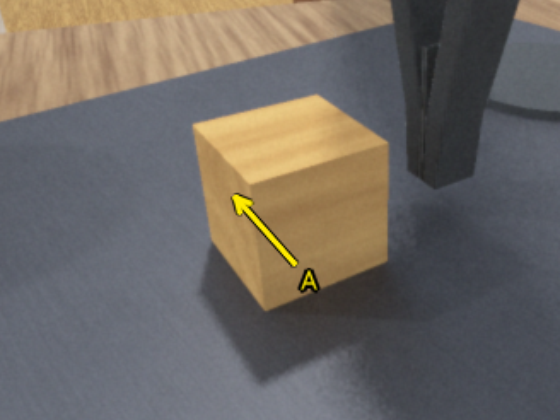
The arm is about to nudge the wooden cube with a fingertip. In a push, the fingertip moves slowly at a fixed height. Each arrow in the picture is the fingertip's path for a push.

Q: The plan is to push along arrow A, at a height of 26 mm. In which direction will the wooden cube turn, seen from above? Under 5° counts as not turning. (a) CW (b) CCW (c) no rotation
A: a
